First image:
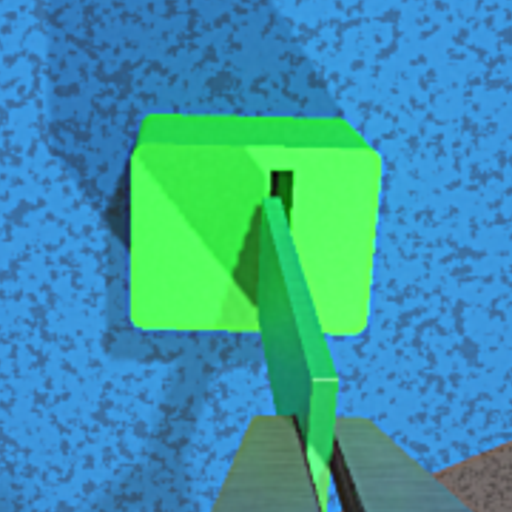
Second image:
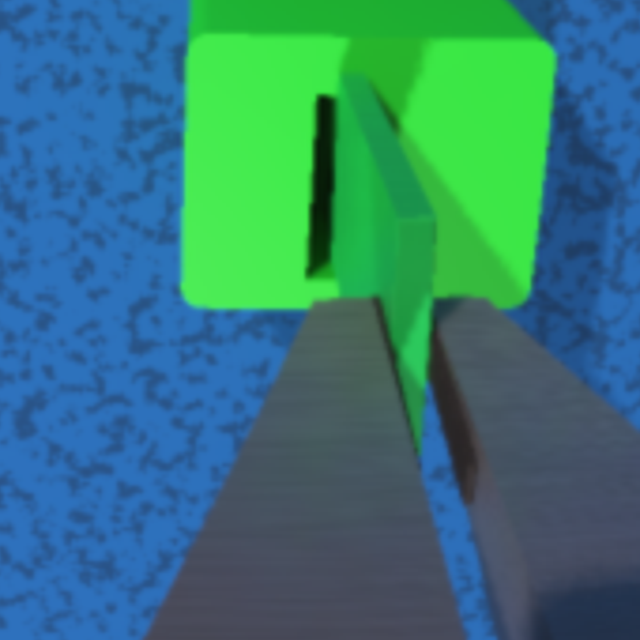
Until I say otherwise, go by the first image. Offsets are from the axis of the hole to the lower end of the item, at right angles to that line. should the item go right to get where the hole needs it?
yes
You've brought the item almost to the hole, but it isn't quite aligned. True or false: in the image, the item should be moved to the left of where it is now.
False
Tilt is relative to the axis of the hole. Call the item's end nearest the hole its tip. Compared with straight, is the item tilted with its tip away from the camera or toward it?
It's tilted with its tip toward the camera.
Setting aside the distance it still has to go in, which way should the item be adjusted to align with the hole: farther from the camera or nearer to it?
Nearer
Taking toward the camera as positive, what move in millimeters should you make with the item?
3.8 mm
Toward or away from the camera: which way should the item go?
Toward the camera
